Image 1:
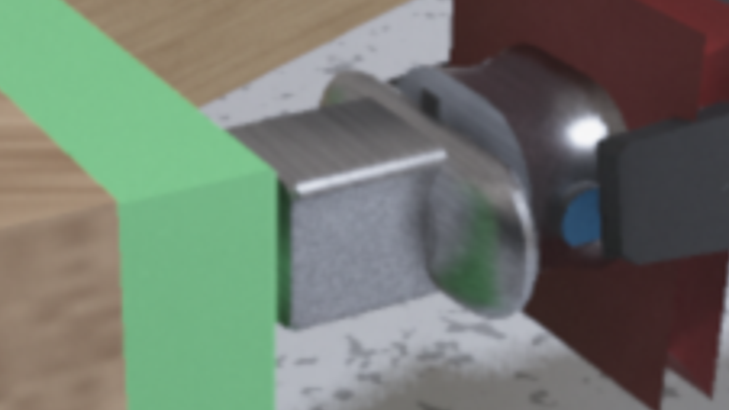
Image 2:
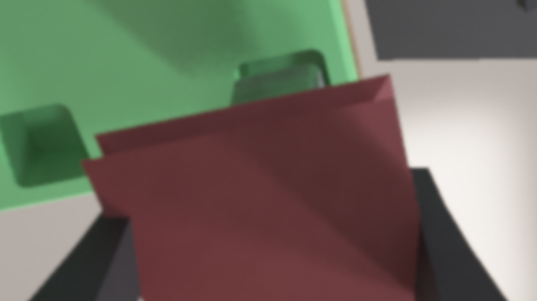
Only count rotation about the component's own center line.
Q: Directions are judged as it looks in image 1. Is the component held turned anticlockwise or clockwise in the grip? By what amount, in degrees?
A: clockwise, 13°
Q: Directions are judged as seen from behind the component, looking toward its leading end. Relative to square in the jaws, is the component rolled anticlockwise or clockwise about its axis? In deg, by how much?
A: anticlockwise, 13°
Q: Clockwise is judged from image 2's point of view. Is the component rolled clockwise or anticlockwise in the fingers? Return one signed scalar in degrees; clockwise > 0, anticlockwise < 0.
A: -13
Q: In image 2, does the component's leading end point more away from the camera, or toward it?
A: away
